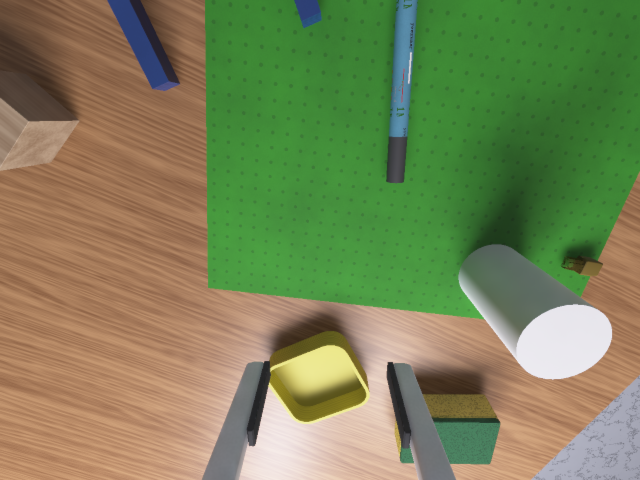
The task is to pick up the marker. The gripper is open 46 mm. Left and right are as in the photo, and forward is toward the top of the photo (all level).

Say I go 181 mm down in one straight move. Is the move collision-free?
Yes
